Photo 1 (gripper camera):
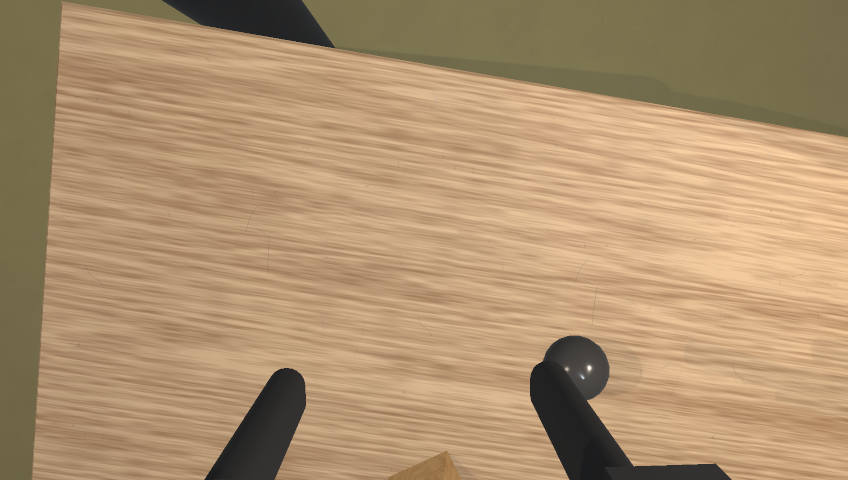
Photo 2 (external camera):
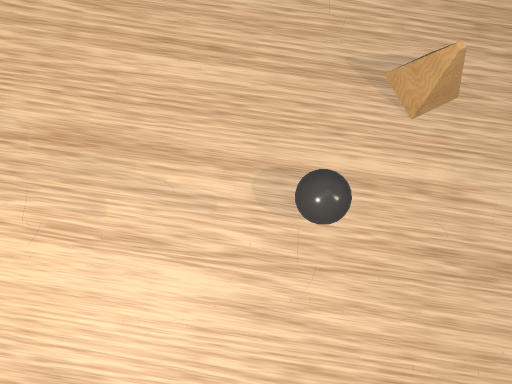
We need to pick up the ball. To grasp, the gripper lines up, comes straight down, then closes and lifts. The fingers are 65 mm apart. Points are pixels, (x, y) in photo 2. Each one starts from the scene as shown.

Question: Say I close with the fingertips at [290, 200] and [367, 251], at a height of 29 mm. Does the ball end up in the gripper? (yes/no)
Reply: no

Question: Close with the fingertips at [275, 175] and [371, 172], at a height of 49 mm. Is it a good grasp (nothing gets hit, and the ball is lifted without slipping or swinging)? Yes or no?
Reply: No

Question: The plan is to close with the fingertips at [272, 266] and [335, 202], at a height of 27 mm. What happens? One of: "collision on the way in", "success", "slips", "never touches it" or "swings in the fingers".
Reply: collision on the way in

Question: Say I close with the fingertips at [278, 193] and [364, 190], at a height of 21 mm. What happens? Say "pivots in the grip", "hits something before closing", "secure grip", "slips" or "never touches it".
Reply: secure grip

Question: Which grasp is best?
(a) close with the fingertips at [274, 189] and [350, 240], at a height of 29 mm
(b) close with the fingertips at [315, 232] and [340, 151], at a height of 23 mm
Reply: (b)

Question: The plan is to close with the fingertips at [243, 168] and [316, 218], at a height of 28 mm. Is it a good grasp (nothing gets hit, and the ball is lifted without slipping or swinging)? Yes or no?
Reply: No

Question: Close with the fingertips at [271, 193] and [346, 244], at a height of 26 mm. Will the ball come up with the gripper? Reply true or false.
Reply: false

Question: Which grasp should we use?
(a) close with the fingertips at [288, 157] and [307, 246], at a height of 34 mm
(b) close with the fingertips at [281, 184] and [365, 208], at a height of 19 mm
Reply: (b)
